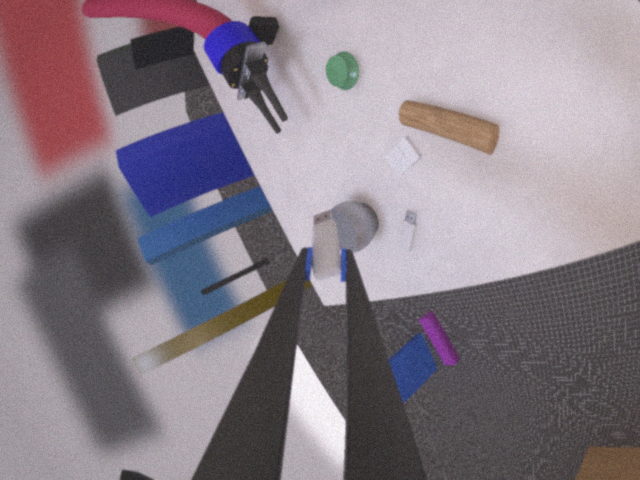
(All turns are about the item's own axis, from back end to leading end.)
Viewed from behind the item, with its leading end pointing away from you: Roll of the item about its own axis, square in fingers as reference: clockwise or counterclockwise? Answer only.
Counterclockwise
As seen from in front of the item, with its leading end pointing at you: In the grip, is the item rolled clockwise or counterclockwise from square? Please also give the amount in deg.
Clockwise, 25°
